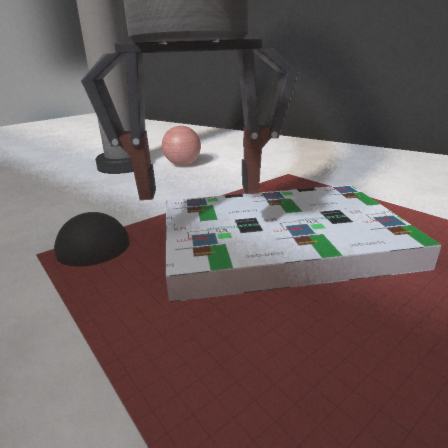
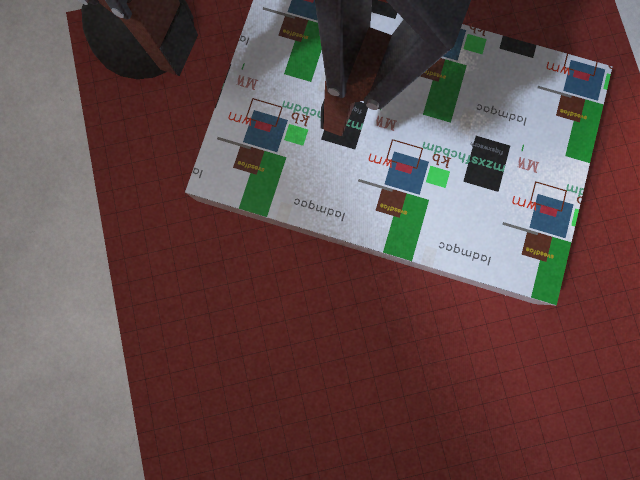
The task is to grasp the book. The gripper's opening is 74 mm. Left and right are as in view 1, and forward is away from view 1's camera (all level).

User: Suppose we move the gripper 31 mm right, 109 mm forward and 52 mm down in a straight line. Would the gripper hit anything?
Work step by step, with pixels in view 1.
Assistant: Path of the gripper's tip: [199, 191] to [234, 199]
Height above the table: 65 mm to 13 mm
After 99 mm, a finger hits the book at [195, 198].
Answer: Yes.
